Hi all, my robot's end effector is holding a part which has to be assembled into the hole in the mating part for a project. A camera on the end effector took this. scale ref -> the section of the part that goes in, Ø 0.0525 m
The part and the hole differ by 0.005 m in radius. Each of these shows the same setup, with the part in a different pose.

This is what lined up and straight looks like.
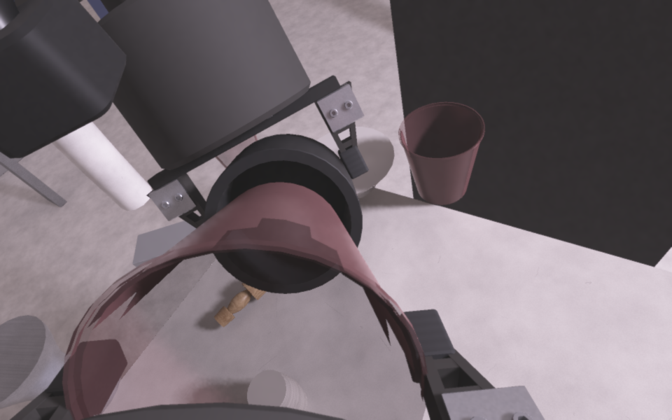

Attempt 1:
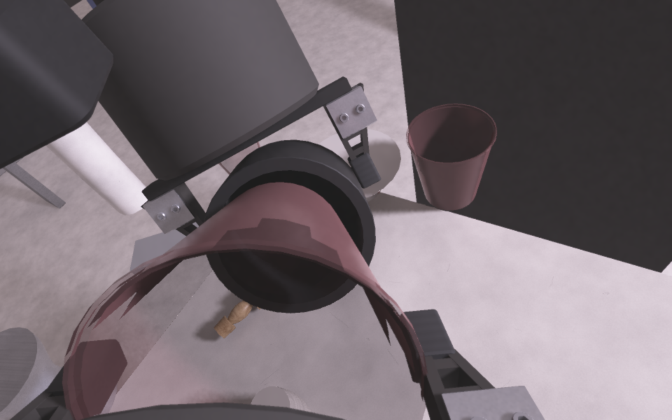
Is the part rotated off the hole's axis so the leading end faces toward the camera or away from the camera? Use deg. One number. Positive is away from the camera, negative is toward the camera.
0

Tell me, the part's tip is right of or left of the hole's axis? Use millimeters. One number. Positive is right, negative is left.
-3.7
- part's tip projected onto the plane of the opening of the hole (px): (281, 241)
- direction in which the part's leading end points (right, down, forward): [-0.06, -0.35, 0.93]

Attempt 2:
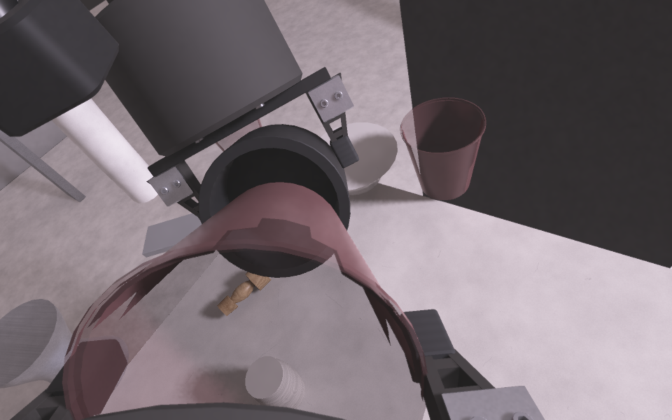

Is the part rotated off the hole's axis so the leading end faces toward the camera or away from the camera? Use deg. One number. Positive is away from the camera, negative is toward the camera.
+1

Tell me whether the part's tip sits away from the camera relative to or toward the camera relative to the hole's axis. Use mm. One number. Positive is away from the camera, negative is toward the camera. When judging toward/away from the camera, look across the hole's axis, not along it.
+1.5

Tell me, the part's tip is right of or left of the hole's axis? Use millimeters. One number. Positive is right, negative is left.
+6.9
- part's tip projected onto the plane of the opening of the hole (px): (287, 219)
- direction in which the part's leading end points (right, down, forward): [-0.06, -0.35, 0.93]

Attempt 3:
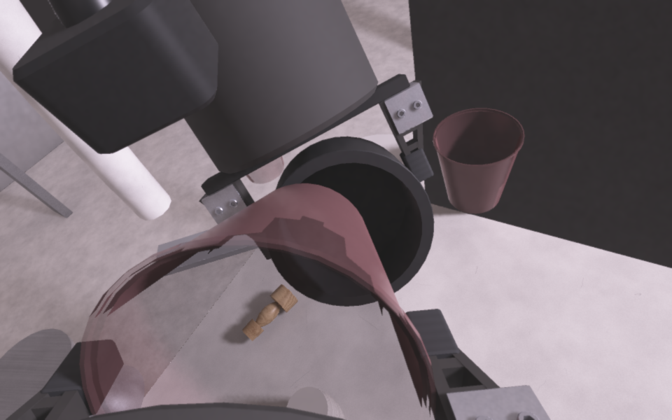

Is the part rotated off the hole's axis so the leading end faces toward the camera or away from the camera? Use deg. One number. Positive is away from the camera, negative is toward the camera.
0

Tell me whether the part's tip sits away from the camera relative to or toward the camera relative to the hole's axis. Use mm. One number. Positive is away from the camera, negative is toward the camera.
+0.8

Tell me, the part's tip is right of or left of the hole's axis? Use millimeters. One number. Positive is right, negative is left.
-19.3
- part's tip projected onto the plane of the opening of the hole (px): (306, 240)
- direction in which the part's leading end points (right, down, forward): [0.06, -0.34, 0.94]

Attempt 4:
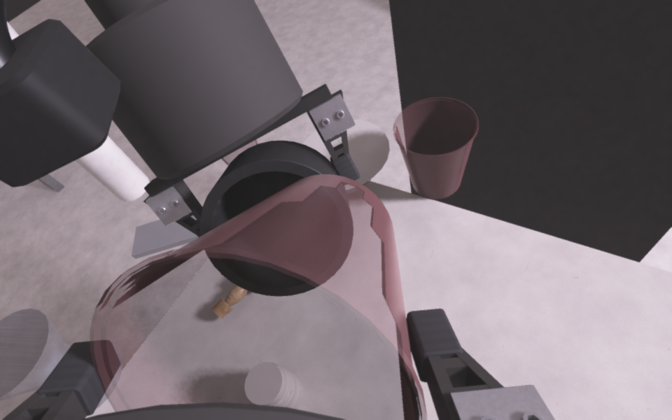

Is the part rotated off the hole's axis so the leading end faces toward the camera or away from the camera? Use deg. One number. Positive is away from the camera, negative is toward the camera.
-2

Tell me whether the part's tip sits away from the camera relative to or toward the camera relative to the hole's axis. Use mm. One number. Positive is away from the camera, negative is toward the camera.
-12.4

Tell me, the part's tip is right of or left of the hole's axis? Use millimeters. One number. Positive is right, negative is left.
+23.5
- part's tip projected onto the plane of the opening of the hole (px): (328, 212)
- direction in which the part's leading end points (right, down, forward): [0.21, -0.40, 0.89]

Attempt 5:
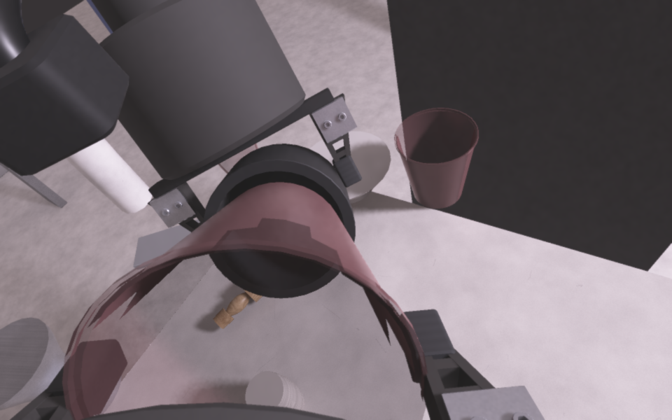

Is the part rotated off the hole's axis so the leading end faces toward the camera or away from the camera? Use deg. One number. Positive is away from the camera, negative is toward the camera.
0

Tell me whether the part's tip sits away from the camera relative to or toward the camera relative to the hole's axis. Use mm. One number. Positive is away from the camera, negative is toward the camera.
-6.5

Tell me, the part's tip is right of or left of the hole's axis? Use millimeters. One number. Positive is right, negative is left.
+1.3
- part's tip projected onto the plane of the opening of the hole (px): (285, 222)
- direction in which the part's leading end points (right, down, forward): [-0.06, -0.35, 0.93]

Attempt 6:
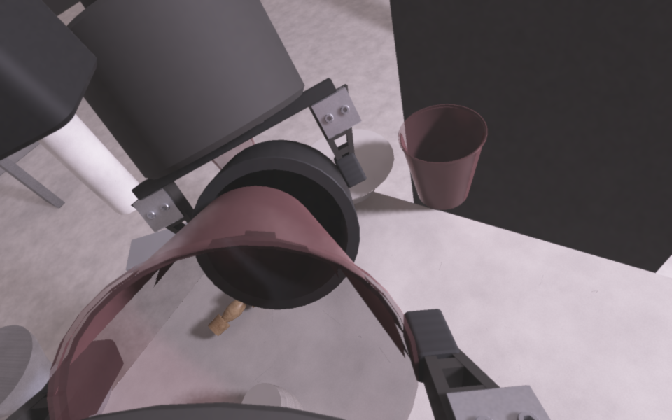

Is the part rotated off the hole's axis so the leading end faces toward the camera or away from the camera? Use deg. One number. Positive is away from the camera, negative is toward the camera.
+3

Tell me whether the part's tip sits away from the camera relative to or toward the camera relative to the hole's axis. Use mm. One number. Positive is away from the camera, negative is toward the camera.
+2.6

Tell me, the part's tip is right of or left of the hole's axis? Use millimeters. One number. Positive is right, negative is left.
-7.2
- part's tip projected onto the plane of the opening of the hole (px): (258, 240)
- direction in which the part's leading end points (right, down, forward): [-0.17, -0.33, 0.93]

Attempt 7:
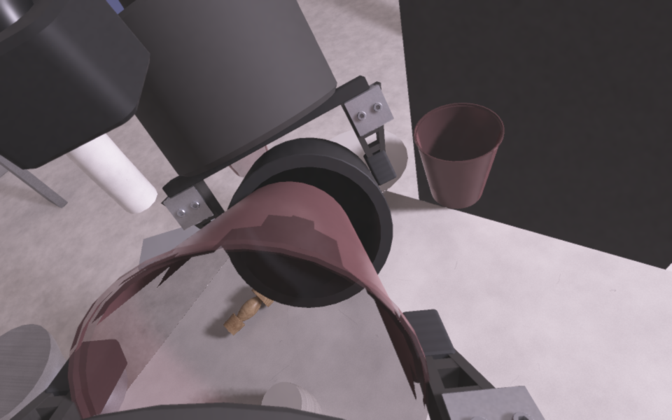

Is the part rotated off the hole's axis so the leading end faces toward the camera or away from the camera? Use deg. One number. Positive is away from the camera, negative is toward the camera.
0

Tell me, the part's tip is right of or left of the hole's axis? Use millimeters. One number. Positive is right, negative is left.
-7.8
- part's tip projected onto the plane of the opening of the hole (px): (291, 237)
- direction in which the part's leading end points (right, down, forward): [-0.01, -0.35, 0.93]
